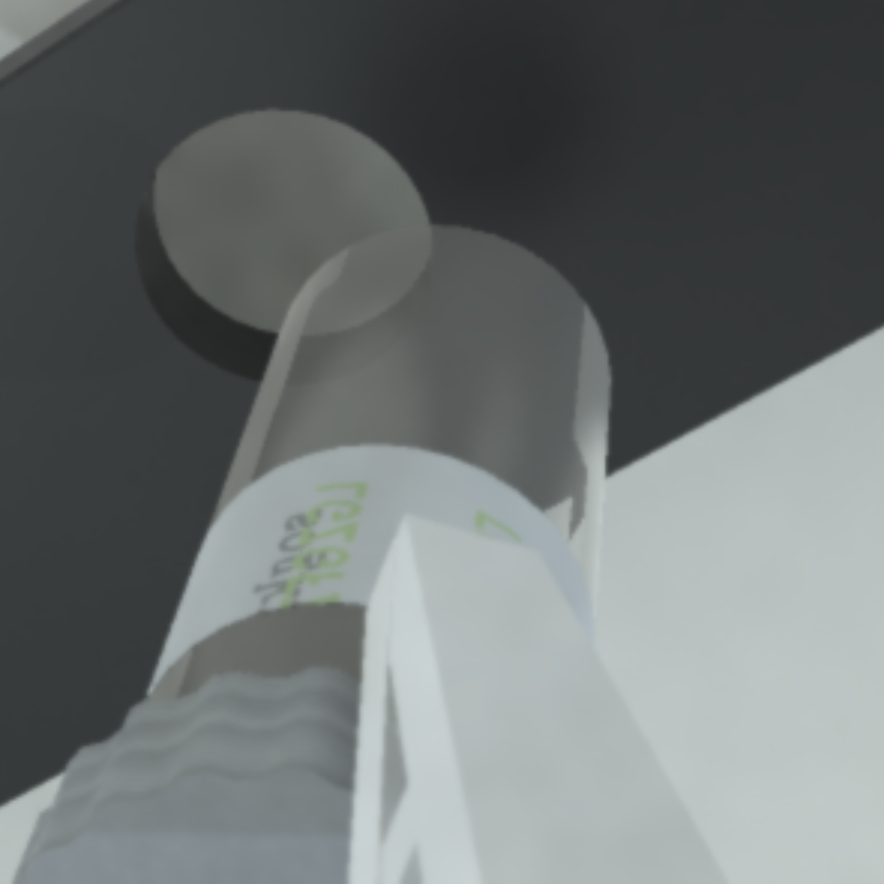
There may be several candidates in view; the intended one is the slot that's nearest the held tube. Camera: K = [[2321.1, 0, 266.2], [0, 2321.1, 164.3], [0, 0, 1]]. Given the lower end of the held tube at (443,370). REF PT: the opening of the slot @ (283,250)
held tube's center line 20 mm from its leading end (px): (403,562)
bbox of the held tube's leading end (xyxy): [295, 234, 593, 500]
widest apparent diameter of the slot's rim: 300 px
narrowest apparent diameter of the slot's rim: 270 px
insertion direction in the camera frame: [0.12, -0.37, 0.92]
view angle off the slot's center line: 25 deg
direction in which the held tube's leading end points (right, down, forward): [0.16, -0.37, 0.91]
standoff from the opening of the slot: 19 mm
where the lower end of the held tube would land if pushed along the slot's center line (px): (458,232)
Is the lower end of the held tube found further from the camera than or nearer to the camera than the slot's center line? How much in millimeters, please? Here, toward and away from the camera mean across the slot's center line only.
4 mm nearer
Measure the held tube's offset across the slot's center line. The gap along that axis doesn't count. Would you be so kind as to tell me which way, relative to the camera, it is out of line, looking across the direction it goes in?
Toward the camera
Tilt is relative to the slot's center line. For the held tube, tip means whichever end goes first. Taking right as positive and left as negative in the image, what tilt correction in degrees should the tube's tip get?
-3°
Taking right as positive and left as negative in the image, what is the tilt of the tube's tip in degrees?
3°
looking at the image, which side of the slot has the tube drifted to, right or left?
right
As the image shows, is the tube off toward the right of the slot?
Yes
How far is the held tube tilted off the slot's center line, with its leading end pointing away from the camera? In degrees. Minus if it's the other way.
-1
